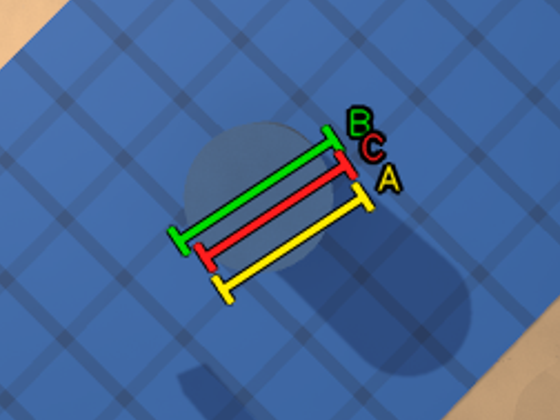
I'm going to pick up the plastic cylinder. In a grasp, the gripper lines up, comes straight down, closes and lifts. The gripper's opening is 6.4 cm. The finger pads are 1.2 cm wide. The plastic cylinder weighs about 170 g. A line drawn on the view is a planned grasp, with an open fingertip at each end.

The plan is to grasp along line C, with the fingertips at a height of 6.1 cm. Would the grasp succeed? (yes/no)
yes
